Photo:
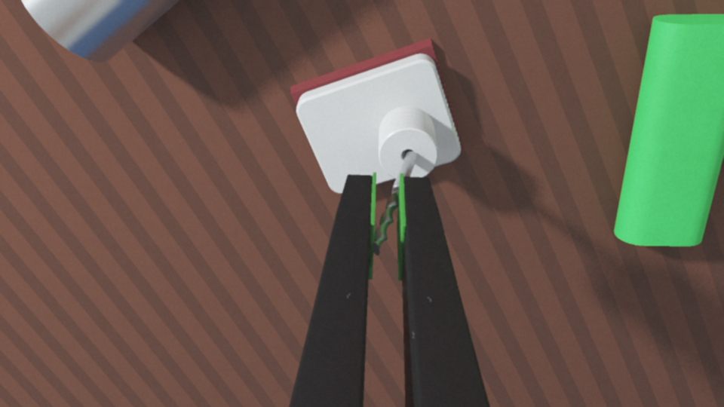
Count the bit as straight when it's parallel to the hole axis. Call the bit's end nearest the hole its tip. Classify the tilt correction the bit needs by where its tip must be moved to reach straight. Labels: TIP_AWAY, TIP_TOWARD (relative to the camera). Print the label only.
TIP_TOWARD
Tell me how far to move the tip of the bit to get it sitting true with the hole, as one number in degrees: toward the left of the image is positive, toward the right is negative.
10°
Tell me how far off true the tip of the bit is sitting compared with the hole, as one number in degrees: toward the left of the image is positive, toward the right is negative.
-10°
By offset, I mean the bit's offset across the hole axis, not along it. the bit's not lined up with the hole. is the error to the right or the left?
to the right
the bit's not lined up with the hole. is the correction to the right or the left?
to the left
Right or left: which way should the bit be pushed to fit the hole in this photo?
It should be pushed to the left.
